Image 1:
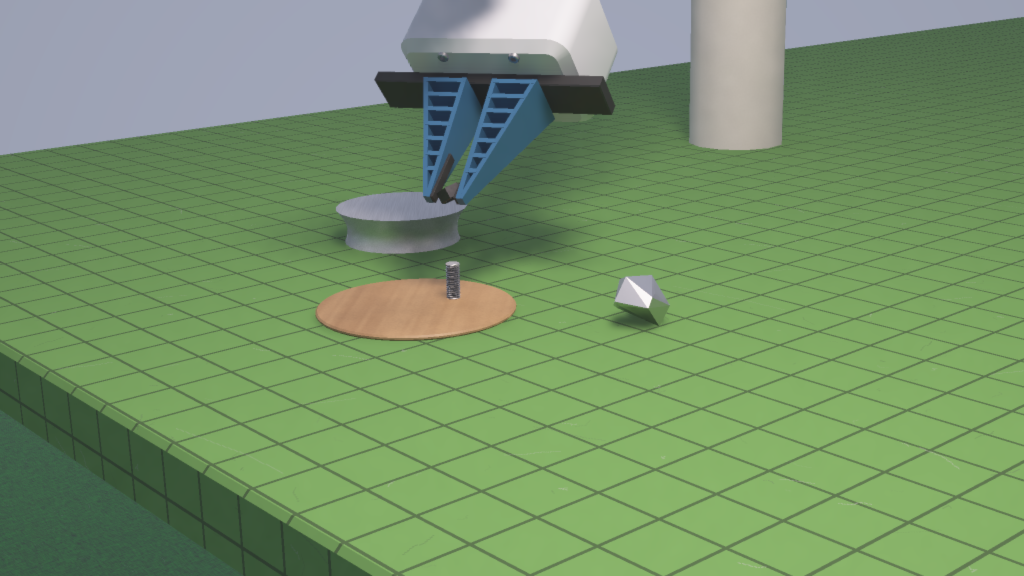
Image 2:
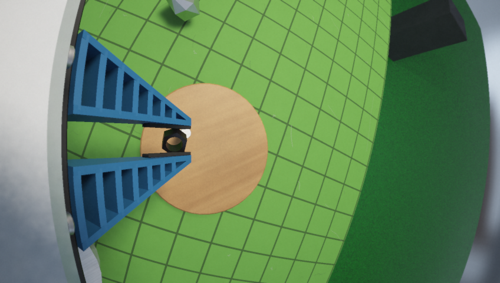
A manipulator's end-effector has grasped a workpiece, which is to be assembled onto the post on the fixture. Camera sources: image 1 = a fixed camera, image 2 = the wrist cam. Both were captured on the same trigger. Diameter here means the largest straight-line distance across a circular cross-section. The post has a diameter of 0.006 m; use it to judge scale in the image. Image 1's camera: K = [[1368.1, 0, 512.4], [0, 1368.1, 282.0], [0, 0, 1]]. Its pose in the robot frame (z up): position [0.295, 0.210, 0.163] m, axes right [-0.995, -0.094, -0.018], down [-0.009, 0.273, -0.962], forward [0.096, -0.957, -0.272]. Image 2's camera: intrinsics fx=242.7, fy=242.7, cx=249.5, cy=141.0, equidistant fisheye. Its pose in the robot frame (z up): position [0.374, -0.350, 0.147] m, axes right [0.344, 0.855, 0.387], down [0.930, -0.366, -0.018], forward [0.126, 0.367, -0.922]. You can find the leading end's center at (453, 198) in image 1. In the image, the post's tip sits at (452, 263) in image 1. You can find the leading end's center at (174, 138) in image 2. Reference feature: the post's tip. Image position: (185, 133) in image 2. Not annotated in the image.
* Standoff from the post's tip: 25 mm
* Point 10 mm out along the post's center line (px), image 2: (188, 132)

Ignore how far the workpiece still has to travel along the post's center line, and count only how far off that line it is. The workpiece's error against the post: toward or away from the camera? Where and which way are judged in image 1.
Away

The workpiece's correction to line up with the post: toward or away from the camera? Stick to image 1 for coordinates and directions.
Toward
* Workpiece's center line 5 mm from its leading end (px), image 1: (447, 188)
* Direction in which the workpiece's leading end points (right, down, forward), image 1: [0.48, 0.88, -0.04]
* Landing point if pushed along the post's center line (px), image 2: (170, 139)
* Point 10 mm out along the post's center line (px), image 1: (451, 239)

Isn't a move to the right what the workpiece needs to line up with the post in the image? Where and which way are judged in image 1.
No

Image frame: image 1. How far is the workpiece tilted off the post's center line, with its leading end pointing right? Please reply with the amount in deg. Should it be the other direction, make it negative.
+27

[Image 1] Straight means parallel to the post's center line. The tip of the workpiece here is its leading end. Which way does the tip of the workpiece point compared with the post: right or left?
Right
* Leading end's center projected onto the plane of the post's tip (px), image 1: (455, 257)

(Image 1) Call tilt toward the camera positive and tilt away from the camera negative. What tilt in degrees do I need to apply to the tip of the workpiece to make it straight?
-20°

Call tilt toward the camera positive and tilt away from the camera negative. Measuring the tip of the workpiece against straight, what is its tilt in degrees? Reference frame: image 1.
+20°

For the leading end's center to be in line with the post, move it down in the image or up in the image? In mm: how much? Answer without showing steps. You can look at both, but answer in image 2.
4 mm up

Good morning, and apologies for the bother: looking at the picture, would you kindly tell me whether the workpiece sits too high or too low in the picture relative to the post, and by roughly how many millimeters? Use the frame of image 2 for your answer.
Too low, by 4 mm

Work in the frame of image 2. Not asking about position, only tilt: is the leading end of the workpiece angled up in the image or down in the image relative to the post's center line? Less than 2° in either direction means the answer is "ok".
Up
